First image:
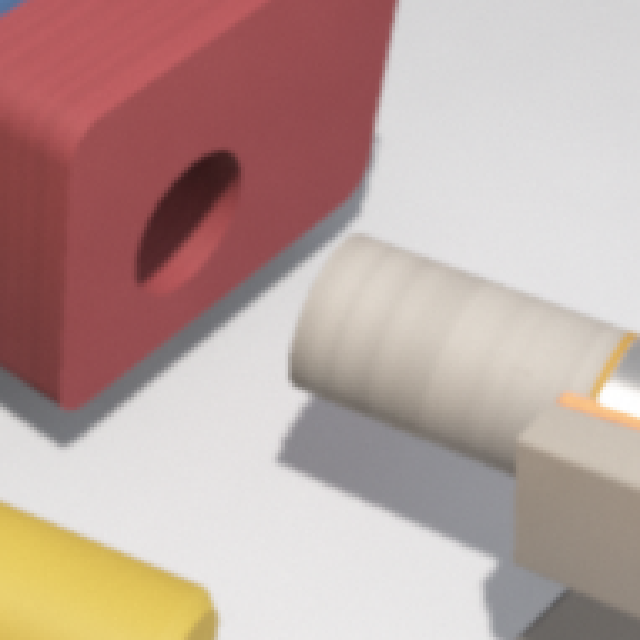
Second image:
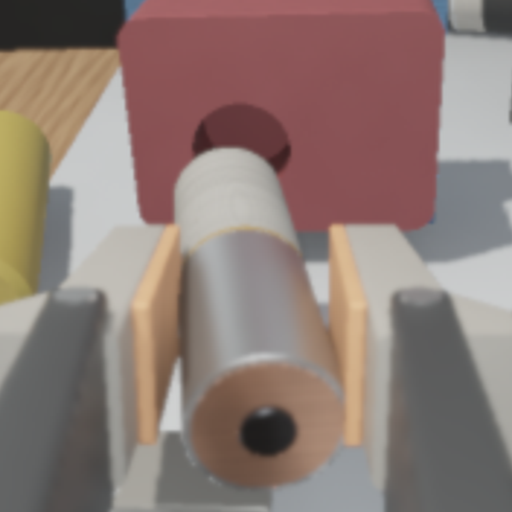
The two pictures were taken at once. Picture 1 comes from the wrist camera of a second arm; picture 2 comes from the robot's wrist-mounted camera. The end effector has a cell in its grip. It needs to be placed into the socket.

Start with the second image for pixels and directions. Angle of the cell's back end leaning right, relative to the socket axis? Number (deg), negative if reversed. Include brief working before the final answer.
Leading end at (228, 198)
50 mm back along its center line: (252, 338)
If it were straight, that would be at (189, 348)
The difference has a component of 57.5 px right
At about 6.97 px/mm, that's 57.5 / 6.97 = 8.2 mm
Its back end leans asin(8.2 / 50) = 9° that way, so its leading end points left
Answer: 9

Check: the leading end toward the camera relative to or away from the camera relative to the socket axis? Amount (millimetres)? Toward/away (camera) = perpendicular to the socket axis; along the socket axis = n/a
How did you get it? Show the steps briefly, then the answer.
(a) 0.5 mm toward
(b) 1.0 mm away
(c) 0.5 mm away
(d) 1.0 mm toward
The second image: leading end at (228, 198), socket at (241, 150)
The first image: leading end at (325, 310), socket at (189, 224)
Let g be the gap along the axis, d the offset away from the second image's camera, and s the offset to the right in the second image
s ≈ -0.3 mm
In the second image it looks 9.6 mm out along the axis: 0.39 g + 0.92 d = 9.6
In the first image it looks 20.1 mm out along the axis: 0.9 g + 0.23 d + 0.38 s = 20.1
Solving: g = 22.2 mm, d = 1.0 mm
Answer: b

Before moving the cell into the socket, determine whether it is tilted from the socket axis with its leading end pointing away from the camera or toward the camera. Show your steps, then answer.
Leading end at (228, 198)
50 mm back along its center line: (252, 338)
If it were straight, that would be at (189, 348)
The difference has a component of 21.5 px toward the camera
At about 5.68 px/mm, that's 21.5 / 5.68 = 3.8 mm
Its back end leans asin(3.8 / 50) = 4° that way, so its leading end points away from the camera
Answer: Away
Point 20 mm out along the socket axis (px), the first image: (313, 295)
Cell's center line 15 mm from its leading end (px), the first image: (438, 353)
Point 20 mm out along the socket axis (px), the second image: (231, 189)
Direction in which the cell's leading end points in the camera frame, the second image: [-0.10, -0.45, 0.89]
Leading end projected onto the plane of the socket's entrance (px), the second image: (239, 153)
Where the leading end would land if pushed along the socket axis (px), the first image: (186, 230)
